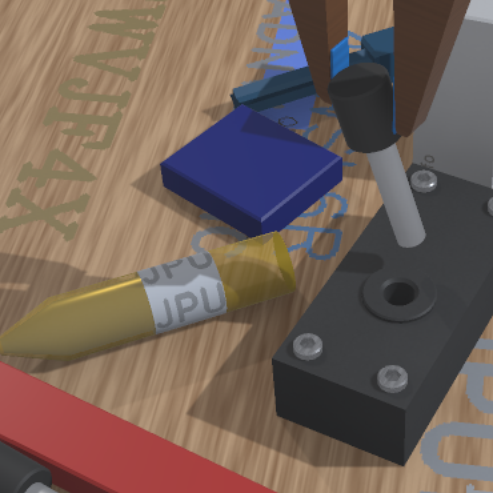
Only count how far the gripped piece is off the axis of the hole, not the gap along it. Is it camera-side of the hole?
No.

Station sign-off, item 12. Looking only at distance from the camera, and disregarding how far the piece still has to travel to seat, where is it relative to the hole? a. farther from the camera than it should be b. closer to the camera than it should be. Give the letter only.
a

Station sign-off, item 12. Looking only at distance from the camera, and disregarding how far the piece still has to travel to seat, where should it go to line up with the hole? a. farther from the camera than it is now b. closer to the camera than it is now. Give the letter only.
b

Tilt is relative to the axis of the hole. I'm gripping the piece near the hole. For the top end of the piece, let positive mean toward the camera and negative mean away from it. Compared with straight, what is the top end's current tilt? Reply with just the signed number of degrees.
-4

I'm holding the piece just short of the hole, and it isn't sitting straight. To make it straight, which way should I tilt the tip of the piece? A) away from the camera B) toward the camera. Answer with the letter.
A

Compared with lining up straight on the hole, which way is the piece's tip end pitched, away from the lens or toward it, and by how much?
Toward the lens, 4°

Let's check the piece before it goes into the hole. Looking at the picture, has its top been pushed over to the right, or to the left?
Left

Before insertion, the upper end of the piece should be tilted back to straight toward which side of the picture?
Right

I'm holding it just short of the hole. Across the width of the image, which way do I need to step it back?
To the left.

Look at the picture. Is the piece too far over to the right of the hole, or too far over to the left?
right
